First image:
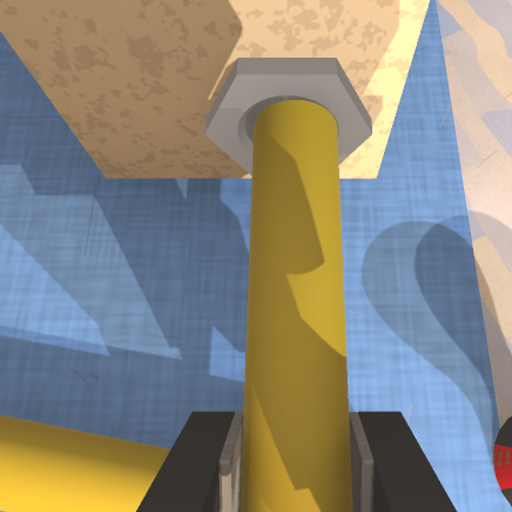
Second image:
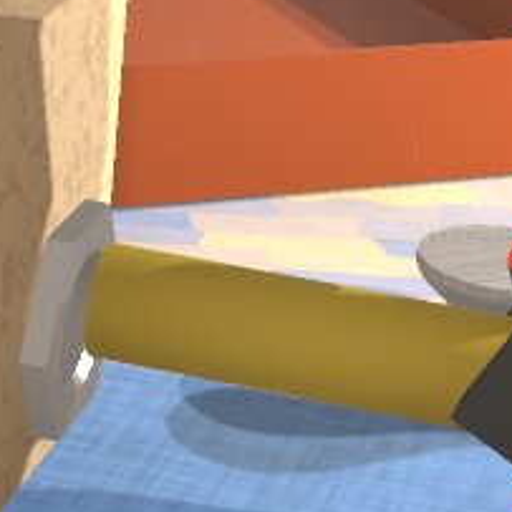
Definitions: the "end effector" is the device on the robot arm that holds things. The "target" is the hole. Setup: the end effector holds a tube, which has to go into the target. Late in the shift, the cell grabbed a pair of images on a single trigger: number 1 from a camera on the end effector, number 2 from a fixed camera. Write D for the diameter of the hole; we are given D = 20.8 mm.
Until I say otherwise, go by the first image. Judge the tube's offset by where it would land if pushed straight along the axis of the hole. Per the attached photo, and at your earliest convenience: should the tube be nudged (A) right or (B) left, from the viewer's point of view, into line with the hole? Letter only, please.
B

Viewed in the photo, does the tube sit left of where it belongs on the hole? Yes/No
No

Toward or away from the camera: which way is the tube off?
Toward the camera

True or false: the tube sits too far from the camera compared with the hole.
False

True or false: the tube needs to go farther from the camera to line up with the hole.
True
